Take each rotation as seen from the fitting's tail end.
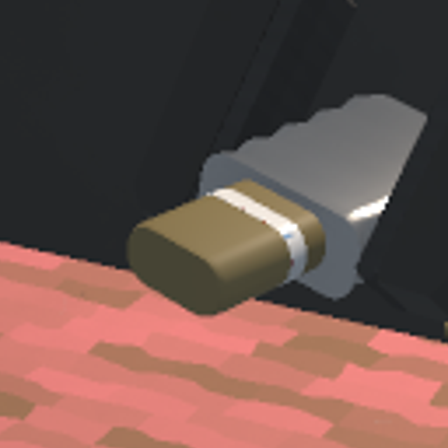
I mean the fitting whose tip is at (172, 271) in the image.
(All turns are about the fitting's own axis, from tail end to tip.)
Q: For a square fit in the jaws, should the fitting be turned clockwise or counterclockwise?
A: Clockwise
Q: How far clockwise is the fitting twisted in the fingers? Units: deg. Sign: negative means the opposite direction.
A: -11
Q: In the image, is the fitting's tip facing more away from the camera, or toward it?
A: Toward
